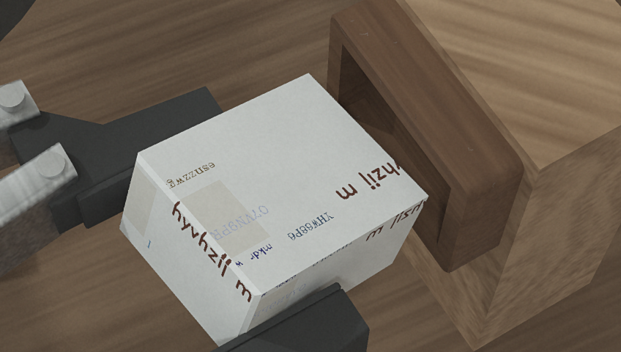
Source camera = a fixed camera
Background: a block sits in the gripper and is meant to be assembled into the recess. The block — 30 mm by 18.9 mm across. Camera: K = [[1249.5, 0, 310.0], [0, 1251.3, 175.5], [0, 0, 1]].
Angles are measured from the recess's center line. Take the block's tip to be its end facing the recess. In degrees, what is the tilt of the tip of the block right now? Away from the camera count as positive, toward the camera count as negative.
+19°
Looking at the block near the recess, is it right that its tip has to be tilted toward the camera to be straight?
Yes
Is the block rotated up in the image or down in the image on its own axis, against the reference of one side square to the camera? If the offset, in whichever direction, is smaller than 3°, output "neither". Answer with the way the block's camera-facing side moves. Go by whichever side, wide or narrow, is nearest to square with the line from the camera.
up
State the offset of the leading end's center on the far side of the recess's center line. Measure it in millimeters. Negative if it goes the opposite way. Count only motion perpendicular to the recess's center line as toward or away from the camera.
0.5
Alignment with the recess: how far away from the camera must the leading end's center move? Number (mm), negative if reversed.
-0.5
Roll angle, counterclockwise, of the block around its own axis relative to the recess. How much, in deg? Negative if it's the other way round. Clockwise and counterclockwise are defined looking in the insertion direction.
0
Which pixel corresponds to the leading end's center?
(353, 167)
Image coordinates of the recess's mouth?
(389, 147)
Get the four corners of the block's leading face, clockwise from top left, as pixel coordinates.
(313, 77), (427, 193), (393, 256), (287, 143)
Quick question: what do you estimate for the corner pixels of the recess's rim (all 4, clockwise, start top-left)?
(342, 43), (451, 188), (436, 248), (337, 111)
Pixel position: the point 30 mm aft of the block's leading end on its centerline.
(219, 240)
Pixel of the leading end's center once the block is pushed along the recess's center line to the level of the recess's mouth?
(389, 148)
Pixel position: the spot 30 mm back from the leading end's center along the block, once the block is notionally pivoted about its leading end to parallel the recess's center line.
(198, 248)
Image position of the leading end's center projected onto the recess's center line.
(353, 166)
